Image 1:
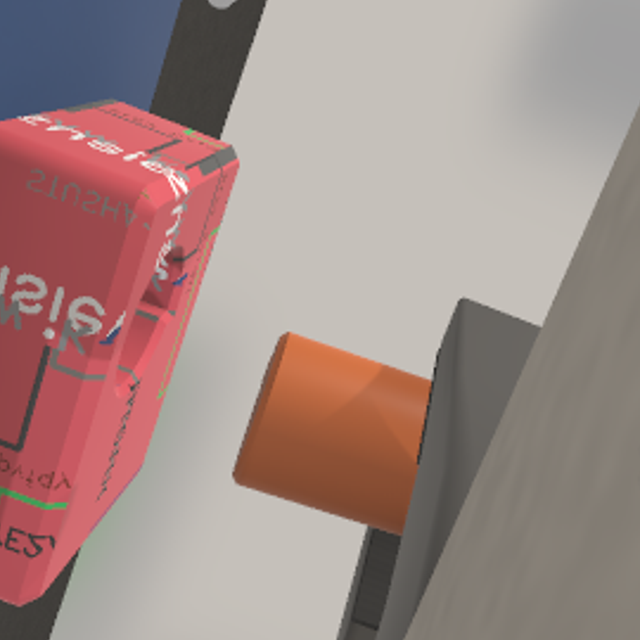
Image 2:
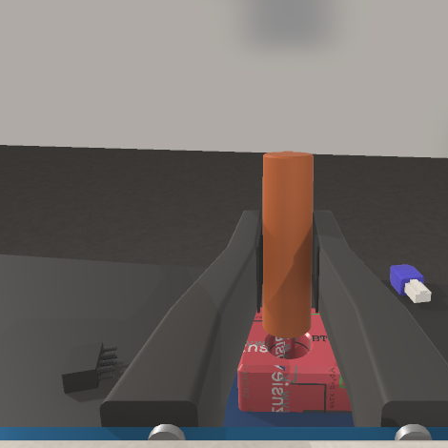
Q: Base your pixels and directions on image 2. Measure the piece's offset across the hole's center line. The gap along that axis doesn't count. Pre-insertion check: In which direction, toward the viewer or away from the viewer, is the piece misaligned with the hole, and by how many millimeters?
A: Toward the viewer, 13.1 mm
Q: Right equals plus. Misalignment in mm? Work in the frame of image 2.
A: -0.8 mm
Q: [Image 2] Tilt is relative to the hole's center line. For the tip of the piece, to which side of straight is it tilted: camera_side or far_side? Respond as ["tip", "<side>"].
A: ["tip", "camera_side"]
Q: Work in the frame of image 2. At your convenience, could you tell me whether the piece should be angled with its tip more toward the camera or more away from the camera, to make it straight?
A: Away
